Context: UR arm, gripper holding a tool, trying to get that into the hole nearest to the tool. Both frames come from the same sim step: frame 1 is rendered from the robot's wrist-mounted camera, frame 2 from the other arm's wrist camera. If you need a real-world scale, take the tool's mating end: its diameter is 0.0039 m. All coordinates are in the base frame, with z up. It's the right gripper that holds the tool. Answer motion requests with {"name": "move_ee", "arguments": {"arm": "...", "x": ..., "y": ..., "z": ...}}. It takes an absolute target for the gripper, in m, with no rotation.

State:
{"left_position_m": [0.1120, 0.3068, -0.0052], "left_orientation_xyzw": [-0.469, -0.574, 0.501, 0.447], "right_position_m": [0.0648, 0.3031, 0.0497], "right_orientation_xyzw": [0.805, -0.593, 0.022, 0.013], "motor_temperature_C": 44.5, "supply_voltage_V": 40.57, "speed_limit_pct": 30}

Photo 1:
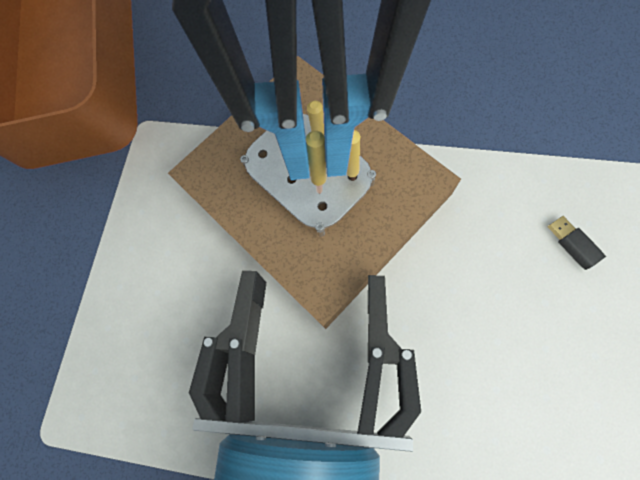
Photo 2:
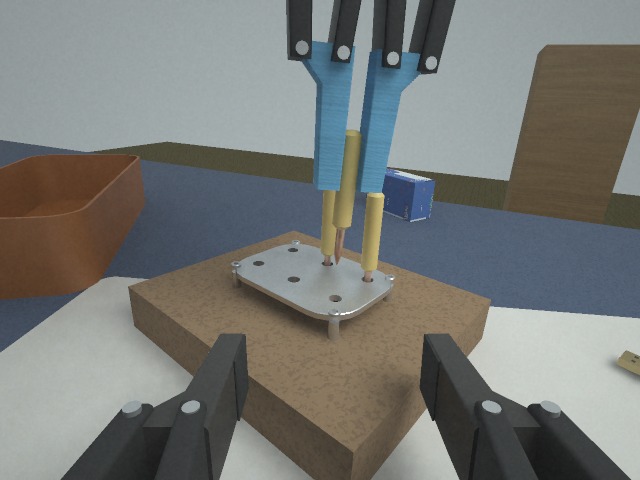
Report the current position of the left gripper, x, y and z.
[0.1120, 0.3068, -0.0052]
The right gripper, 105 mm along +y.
{"name": "move_ee", "arguments": {"arm": "right", "x": 0.0648, "y": 0.4081, "z": 0.0497}}
